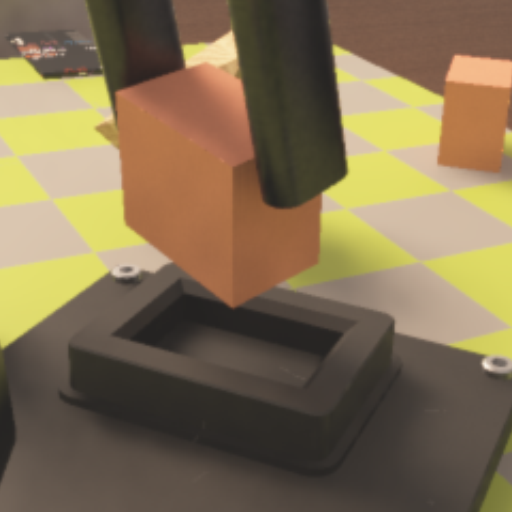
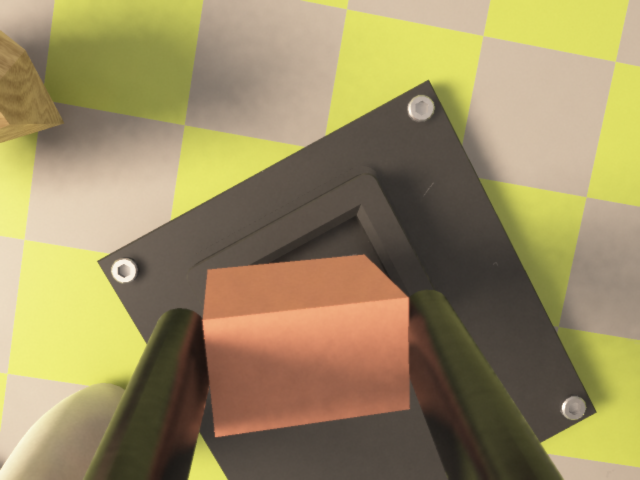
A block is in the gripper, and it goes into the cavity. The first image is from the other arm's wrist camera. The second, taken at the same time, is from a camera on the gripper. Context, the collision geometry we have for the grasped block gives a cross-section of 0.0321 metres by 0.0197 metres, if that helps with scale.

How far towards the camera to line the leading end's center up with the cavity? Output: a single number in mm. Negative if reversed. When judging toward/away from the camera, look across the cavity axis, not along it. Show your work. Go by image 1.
Leading end at (219, 243), cavity at (237, 328)
Gap along the axis ≈ 15.1 mm
Pushed straight in, it lands at (217, 316)
Its miss has a component of 11.5 px further from the camera
Scale that way ≈ 2.67 px/mm
Offset = 11.5 / 2.67 = 4.3 mm
Answer: 4.3

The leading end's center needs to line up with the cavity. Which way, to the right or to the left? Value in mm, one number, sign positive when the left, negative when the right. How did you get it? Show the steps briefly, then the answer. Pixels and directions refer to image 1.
Leading end at (219, 243), cavity at (237, 328)
Gap along the axis ≈ 15.1 mm
Pushed straight in, it lands at (217, 316)
Its miss has a component of 20.3 px to the left
Scale that way ≈ 5.4 px/mm
Offset = 20.3 / 5.4 = 3.8 mm
Answer: -3.8

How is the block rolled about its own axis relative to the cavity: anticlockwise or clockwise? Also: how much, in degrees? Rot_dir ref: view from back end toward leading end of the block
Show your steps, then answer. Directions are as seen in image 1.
Across its leading end, its midline runs from (175, 264) to (261, 224)
Matched to the cavity, that would run from (194, 273) to (243, 216)
So it's rolled about 25° clockwise
Answer: clockwise, 25 degrees

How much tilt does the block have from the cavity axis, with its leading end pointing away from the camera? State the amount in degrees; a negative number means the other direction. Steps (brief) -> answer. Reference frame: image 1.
Leading end at (219, 243)
20 mm back along its center line: (218, 148)
If it were straight, that would be at (222, 140)
The difference has a component of 7.0 px nearer to the camera
At about 1.95 px/mm, that's 7.0 / 1.95 = 3.6 mm
Its back end leans asin(3.6 / 20) = 10° that way, so its leading end points further from the camera
Answer: 10

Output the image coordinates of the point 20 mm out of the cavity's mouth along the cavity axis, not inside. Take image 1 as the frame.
(241, 229)

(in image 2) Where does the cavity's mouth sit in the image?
(315, 291)

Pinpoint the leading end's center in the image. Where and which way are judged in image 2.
(290, 307)

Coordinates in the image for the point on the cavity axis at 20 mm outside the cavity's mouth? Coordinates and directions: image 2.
(319, 310)

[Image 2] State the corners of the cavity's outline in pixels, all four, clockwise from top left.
(228, 285), (357, 215), (401, 296), (274, 365)

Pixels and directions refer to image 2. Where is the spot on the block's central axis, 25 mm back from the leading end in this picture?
(309, 359)

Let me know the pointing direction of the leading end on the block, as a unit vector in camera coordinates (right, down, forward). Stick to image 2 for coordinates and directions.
[-0.17, -0.22, 0.96]

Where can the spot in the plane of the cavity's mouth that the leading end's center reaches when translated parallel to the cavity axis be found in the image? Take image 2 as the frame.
(291, 293)
